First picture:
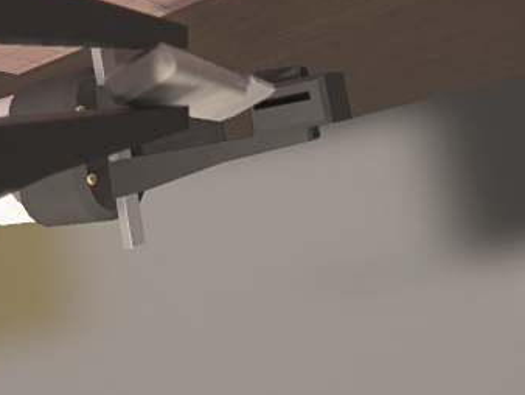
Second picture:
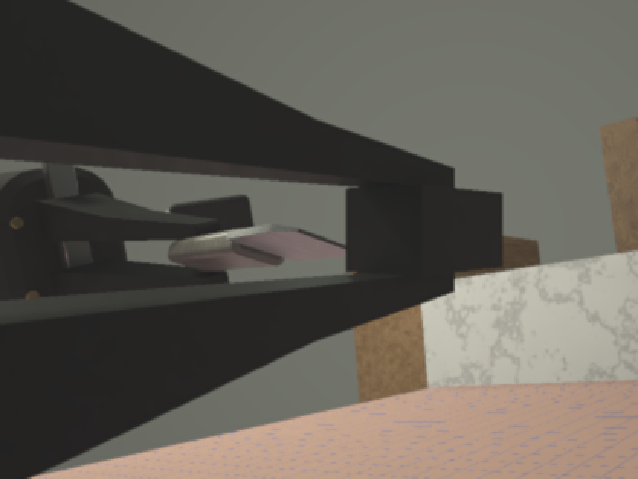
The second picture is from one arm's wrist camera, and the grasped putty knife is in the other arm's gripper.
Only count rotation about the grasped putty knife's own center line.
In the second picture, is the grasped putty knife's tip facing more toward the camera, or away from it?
Toward
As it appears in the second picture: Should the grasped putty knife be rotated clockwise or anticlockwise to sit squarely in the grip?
Anticlockwise
